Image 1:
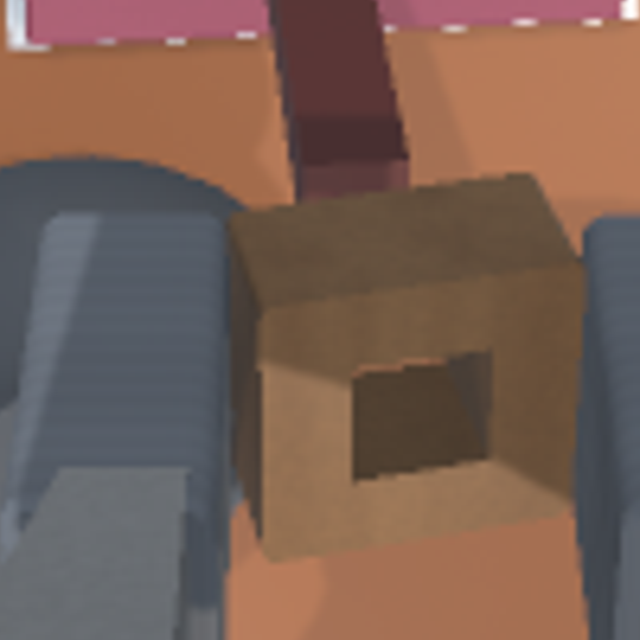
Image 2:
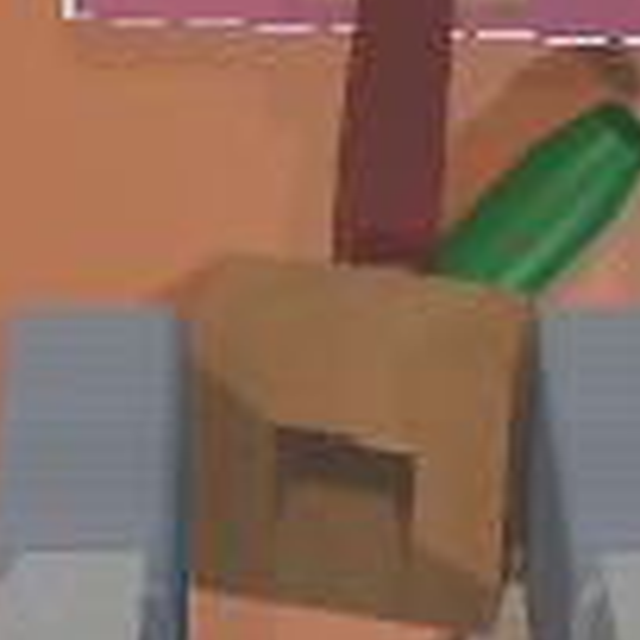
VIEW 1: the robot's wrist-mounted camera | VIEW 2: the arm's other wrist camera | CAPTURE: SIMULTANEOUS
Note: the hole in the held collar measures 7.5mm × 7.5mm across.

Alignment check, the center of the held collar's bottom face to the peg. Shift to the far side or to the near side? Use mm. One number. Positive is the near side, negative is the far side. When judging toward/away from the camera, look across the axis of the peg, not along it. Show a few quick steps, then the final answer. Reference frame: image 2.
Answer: Image 2: leading end at [376, 394], peg at [387, 222]
Image 1: leading end at [379, 316], peg at [356, 207]
Let g be the gap along the axis, d the offset away from image 2's camera, and s the offset to the right in image 2
s ≈ 0.3 mm
In image 2 it looks 9.6 mm out along the axis: 0.55 g + 0.84 d = 9.6
In image 1 it looks 6.1 mm out along the axis: 0.58 g - 0.8 d - 0.16 s = 6.1
Solving: g = 13.9 mm, d = 2.4 mm
Answer: +2.4

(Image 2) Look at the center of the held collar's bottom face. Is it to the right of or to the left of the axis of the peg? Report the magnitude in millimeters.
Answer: 0.3 mm right

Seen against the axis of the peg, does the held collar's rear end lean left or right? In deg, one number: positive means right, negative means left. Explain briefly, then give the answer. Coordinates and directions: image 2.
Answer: Leading end at [376, 394]
10 mm back along its center line: [337, 505]
If it were straight, that would be at [365, 509]
The difference has a component of 28.1 px left
At about 19.12 px/mm, that's 28.1 / 19.12 = 1.5 mm
Its rear end leans asin(1.5 / 10) = 9° that way, so its leading end points right
Answer: -9
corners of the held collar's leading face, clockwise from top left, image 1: [223, 209], [536, 166], [522, 414], [229, 459]
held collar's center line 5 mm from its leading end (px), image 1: [403, 372]
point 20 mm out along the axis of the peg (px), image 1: [394, 423]
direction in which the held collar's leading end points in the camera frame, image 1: [-0.23, -0.53, 0.82]
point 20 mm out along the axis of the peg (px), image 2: [368, 428]
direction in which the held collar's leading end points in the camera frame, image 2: [0.23, -0.52, 0.82]
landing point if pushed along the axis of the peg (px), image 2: [388, 256]
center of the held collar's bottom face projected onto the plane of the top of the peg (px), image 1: [354, 174]

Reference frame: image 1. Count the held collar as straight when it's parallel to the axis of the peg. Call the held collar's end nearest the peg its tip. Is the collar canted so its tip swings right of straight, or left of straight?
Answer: Left
